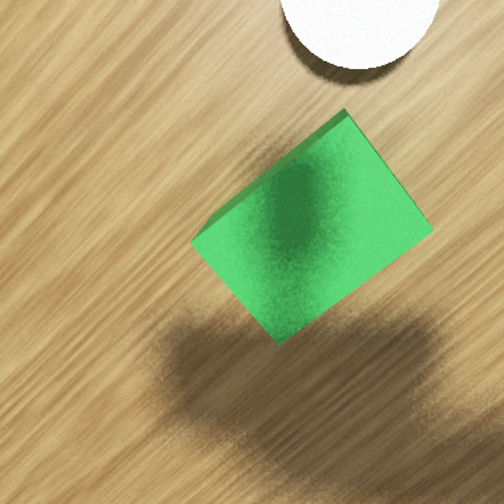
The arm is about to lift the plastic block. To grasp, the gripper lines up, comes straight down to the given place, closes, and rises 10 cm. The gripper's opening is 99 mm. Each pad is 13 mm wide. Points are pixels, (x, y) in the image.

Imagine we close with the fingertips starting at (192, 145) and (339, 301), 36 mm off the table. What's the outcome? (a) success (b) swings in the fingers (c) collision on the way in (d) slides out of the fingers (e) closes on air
a
